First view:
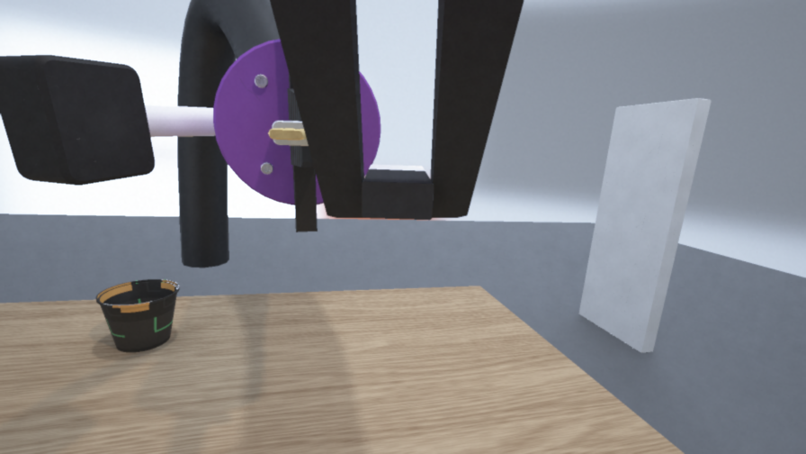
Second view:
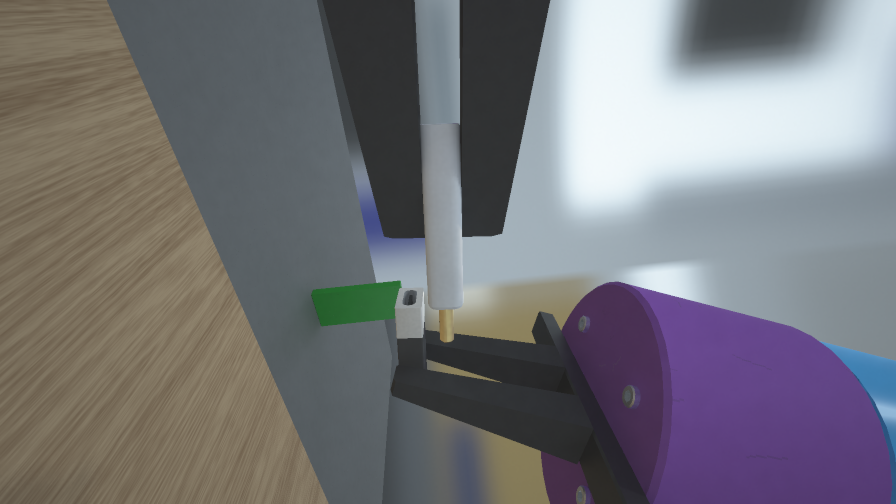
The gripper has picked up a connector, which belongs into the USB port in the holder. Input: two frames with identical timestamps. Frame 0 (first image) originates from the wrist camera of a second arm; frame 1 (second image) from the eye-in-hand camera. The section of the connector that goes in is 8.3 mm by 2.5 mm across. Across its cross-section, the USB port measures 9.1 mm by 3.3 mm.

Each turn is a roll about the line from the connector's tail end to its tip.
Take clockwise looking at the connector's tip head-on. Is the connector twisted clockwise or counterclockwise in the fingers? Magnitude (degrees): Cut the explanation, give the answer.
0°
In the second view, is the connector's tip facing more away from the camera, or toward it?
Away
